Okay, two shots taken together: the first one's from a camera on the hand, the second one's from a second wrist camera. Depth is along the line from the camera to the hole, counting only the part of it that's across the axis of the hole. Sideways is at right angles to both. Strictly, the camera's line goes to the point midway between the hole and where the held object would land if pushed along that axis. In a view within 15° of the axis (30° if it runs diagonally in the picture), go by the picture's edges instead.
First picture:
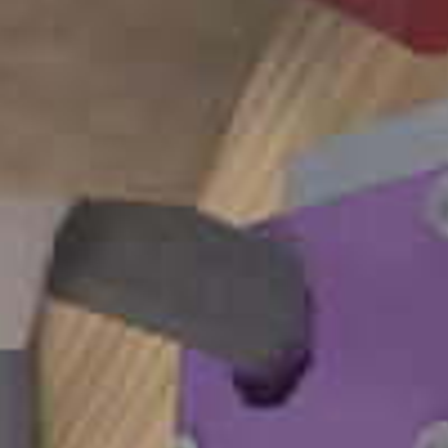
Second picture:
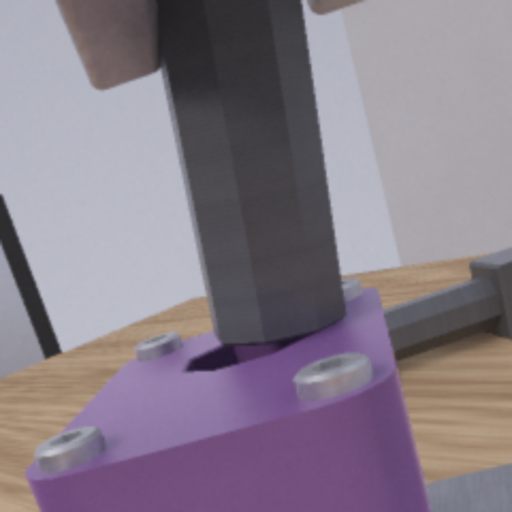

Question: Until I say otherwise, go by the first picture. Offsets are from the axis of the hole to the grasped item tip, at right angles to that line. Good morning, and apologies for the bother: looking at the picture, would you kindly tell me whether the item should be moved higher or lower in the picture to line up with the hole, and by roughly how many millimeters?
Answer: Lower, by 4 mm
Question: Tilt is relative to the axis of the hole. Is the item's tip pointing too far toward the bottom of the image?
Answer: Yes
